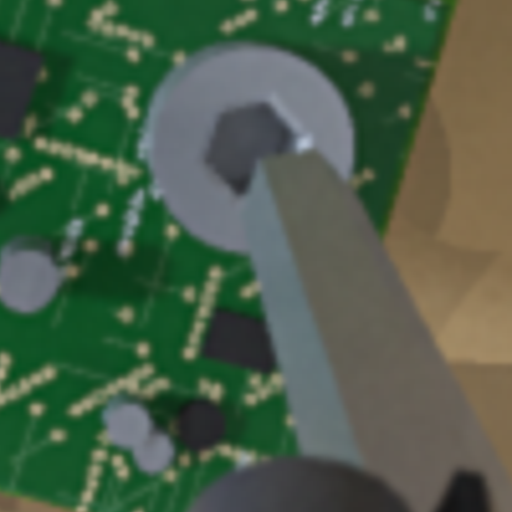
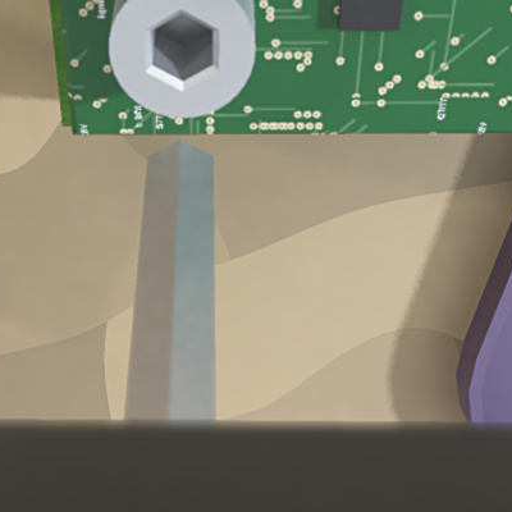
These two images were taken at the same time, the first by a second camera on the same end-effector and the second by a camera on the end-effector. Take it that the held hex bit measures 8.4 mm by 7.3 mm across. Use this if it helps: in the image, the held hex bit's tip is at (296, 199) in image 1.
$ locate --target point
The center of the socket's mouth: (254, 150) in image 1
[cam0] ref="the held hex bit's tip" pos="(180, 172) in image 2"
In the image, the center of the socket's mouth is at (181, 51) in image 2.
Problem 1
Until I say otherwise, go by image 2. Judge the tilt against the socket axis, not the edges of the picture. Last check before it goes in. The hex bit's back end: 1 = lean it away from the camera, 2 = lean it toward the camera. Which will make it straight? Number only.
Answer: 1
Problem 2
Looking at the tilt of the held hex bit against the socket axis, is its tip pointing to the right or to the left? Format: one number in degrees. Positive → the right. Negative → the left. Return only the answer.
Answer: 0
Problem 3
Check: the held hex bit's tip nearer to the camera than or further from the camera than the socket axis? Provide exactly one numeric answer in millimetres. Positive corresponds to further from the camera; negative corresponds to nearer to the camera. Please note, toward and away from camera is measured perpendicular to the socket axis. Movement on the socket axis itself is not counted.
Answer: -0.1
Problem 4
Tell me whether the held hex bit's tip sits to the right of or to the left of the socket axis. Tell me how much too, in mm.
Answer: Right, 0.7 mm
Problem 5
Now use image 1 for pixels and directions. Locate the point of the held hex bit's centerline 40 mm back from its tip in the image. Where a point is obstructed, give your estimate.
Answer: (388, 434)
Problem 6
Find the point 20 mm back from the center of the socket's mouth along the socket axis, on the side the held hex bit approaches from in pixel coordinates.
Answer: (287, 183)
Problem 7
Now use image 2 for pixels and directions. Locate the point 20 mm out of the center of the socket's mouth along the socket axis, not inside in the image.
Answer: (176, 133)
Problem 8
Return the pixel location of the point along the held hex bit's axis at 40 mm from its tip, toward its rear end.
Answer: (172, 378)
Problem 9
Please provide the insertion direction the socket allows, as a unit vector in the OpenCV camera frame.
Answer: [0.04, -0.74, 0.67]
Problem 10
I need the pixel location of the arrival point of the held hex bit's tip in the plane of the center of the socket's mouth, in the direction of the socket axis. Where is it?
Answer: (187, 50)
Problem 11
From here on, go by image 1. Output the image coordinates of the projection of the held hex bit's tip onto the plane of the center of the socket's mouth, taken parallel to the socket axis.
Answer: (246, 148)
